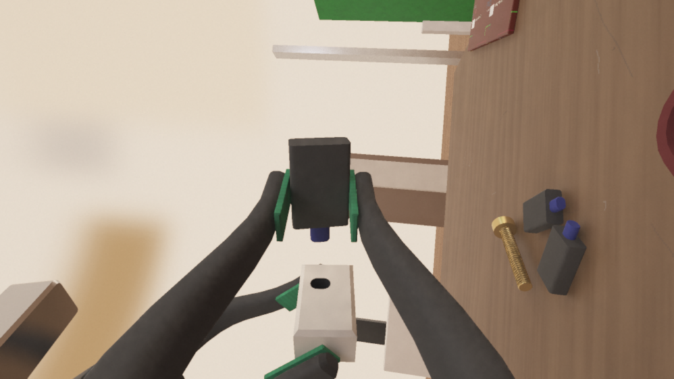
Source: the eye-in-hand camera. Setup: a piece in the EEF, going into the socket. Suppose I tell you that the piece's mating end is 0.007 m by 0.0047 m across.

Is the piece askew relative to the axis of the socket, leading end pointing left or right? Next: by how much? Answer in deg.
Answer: 0°
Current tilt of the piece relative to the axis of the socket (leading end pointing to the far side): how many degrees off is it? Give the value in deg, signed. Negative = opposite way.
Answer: -8
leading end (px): (320, 238)
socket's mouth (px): (320, 283)
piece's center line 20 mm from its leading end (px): (319, 187)
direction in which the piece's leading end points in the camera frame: [-0.01, 0.92, 0.40]
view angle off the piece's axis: 58°
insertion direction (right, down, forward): [-0.02, 0.85, 0.53]
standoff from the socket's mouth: 22.5 mm
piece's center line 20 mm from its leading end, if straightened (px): (319, 191)
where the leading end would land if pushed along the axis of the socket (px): (320, 283)
